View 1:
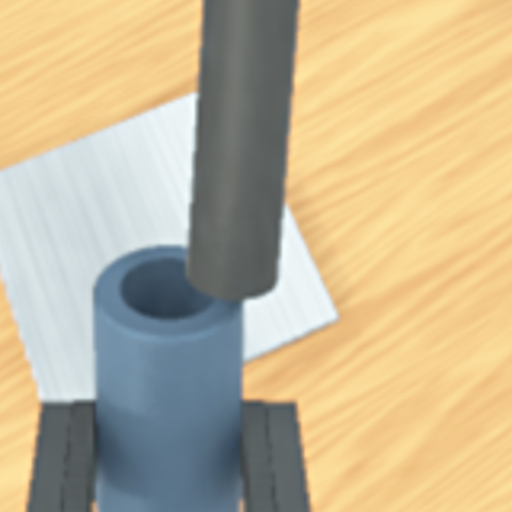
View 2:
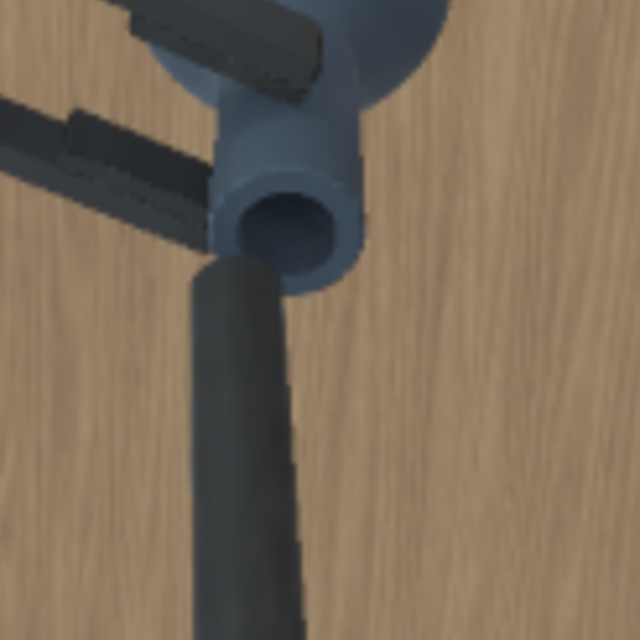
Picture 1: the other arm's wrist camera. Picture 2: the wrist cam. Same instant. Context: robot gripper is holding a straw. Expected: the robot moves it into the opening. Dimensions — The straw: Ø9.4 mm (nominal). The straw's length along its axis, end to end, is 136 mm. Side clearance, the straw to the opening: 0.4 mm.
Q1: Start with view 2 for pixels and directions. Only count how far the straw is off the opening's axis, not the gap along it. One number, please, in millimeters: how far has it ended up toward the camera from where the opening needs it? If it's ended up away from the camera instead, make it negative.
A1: -5 mm

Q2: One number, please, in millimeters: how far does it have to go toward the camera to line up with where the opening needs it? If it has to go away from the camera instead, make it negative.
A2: +5 mm

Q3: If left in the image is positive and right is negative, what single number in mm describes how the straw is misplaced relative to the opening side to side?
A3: +5 mm

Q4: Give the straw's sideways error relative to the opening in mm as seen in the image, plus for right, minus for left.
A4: -5 mm

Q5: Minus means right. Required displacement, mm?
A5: -5 mm

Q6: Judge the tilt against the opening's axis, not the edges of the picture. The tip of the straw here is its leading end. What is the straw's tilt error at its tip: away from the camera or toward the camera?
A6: The tip is off by 5° toward the camera.

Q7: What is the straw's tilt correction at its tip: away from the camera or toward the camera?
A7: The tip needs 5° away from the camera.

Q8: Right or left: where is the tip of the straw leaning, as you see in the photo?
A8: left
